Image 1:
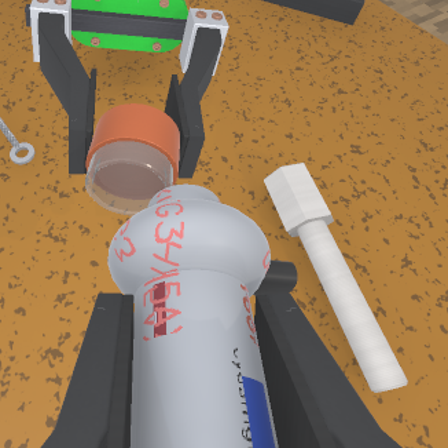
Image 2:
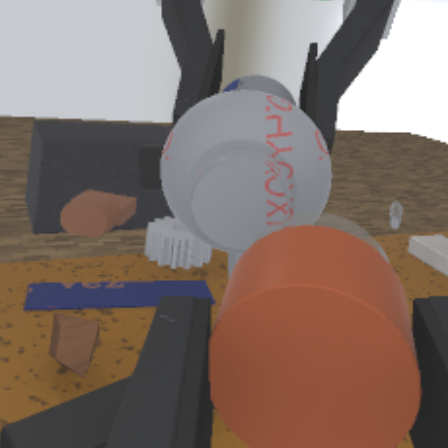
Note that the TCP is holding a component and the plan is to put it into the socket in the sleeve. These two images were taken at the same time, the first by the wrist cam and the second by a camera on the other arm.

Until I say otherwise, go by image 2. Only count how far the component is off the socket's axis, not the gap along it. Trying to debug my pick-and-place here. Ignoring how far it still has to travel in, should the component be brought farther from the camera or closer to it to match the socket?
Farther

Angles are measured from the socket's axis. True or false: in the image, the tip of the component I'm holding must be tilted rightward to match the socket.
False

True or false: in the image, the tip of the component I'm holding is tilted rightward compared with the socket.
True

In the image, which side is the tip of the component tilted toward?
Right

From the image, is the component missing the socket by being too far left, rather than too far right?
Yes
